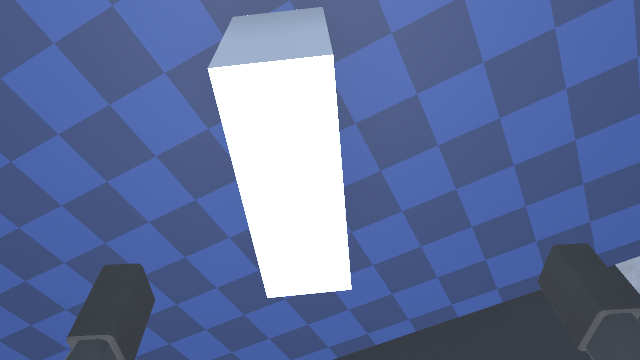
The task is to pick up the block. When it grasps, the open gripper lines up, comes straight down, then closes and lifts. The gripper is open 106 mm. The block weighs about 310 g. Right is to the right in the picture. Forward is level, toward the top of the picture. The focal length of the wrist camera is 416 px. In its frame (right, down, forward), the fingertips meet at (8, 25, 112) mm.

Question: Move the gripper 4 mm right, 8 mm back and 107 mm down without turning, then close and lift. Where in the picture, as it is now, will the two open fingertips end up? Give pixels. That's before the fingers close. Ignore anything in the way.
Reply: (225, 123) and (440, 115)

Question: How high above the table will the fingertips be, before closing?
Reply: 22 mm

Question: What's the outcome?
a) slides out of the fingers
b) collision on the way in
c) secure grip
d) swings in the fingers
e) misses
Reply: c

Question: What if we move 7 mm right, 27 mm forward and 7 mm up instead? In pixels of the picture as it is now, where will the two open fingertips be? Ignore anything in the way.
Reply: (144, 222) and (630, 201)
